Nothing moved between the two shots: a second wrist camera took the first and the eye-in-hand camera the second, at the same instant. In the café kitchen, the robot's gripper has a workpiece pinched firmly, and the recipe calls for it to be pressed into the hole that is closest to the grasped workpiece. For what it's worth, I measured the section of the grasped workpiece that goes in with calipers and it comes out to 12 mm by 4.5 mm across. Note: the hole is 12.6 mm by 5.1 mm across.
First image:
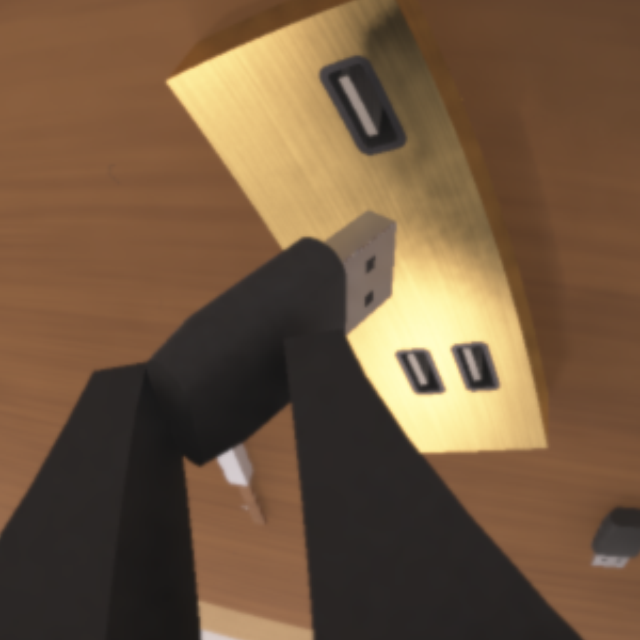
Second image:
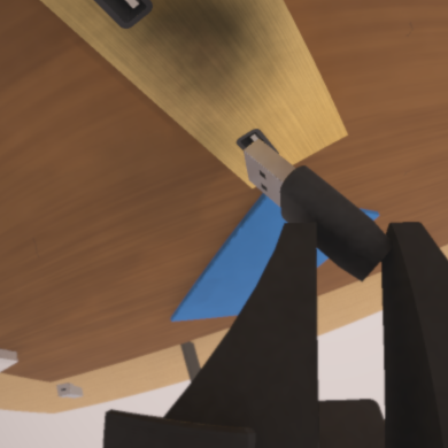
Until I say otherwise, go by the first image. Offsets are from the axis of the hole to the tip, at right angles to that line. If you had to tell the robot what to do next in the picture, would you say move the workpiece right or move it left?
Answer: I'd say move it left.
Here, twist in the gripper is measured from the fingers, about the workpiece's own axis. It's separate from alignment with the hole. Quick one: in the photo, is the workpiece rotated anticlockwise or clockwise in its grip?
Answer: It's rotated clockwise in its grip.
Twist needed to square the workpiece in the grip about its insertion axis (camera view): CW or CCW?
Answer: CCW
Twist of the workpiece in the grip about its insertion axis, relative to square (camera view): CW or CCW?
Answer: CW
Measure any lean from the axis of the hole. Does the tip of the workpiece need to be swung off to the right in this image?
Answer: No.
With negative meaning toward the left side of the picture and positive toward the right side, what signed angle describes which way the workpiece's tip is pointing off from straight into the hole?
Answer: +28°
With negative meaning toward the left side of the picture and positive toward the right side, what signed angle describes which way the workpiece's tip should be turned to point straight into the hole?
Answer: -28°
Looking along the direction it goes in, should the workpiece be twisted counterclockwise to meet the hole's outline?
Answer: Yes.
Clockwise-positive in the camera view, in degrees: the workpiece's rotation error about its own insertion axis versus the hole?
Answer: 21°
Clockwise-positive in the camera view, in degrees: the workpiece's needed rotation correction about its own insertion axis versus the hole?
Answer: -21°
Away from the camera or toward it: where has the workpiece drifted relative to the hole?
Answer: Away from it
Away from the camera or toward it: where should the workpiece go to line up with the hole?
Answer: Toward it
